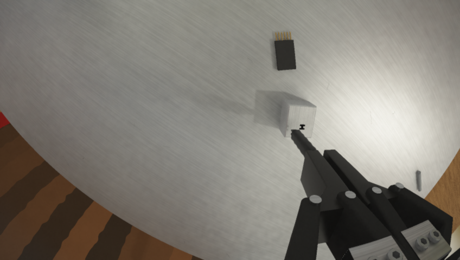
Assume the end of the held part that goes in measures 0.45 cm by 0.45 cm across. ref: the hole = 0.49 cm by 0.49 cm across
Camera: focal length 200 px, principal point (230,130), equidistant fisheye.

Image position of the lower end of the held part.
(293,131)
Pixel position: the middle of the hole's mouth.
(302,127)
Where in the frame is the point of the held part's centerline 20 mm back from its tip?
(301,141)
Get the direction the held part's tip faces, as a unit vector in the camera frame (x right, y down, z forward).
[0.01, -0.34, 0.94]
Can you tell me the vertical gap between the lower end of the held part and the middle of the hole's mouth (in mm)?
4.4 mm
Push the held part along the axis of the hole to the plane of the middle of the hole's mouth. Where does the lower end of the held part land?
(291,129)
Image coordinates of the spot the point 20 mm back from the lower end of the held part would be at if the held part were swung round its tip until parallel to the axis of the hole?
(301,141)
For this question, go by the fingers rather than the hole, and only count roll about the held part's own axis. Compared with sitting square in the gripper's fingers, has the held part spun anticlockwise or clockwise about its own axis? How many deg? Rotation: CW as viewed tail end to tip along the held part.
Unclear from this view: probably between 5° clockwise and 42° anticlockwise. I'd look again from closer, or from another side.
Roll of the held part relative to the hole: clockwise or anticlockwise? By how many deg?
Hard to tell from this view: probably between 8° clockwise and 39° anticlockwise. I'd look again from closer, or from another side.
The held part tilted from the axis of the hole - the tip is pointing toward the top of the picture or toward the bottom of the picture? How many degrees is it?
down, 1°
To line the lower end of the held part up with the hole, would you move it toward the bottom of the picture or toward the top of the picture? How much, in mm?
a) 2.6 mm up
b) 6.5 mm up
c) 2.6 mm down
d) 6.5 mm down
a
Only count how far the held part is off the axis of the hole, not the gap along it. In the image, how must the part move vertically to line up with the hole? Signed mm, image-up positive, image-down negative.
+2.6 mm
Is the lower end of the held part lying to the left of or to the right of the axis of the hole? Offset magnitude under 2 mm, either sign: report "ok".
left
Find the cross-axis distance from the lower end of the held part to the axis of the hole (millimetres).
9.4 mm
